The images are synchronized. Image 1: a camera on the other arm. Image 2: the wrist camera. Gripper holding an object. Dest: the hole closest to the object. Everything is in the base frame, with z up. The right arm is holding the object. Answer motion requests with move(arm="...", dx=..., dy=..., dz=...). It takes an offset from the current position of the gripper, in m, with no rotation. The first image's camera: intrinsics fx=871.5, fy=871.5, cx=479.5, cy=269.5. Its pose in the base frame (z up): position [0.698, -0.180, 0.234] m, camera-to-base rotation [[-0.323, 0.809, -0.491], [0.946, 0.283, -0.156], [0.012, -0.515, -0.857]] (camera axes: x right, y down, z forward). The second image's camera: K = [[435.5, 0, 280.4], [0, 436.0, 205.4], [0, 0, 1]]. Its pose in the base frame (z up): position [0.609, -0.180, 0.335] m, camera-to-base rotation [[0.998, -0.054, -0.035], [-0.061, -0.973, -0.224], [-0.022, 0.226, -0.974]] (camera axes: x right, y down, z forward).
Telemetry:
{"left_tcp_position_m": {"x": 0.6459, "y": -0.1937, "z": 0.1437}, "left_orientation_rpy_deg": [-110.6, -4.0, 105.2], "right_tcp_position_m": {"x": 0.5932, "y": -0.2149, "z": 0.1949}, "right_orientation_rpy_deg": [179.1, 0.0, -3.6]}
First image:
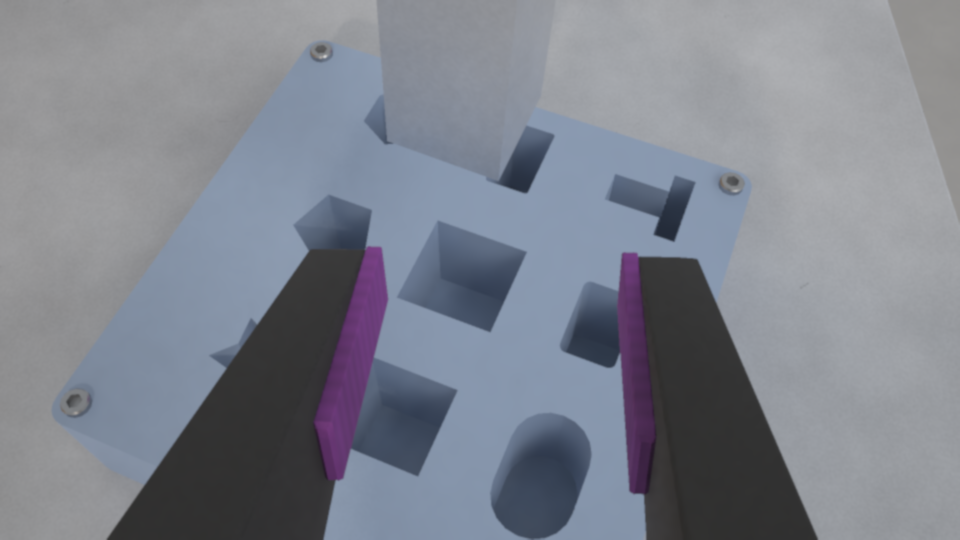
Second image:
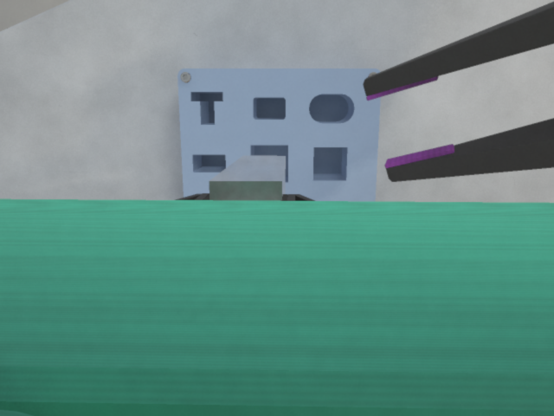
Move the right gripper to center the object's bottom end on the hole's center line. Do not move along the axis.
move(arm="right", dx=0.0000, dy=-0.0009, dz=0.0000)

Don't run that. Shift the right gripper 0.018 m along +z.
move(arm="right", dx=0.0000, dy=0.0000, dz=0.0180)
